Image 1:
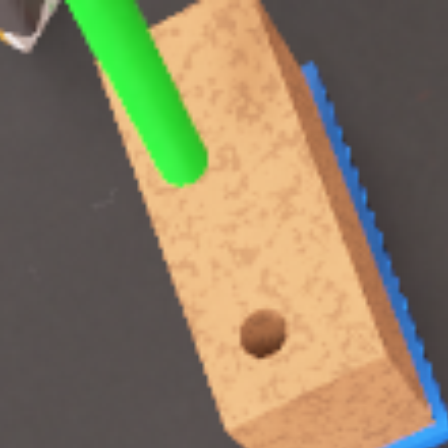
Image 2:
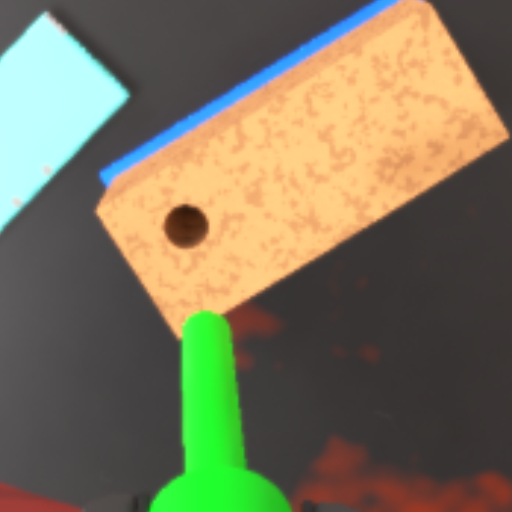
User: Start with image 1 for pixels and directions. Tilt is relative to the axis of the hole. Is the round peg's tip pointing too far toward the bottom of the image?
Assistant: Yes
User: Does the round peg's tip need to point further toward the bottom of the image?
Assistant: No
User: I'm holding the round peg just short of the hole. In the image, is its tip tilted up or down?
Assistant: Down
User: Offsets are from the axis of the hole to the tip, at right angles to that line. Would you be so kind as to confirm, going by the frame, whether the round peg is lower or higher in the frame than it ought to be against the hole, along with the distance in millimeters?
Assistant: Higher, 3.3 mm
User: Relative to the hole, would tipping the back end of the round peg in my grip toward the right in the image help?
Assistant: No
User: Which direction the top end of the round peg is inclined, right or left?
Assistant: It is inclined to the right.
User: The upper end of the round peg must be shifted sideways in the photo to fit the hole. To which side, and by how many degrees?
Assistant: Left, 6°
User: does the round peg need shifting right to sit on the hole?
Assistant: no
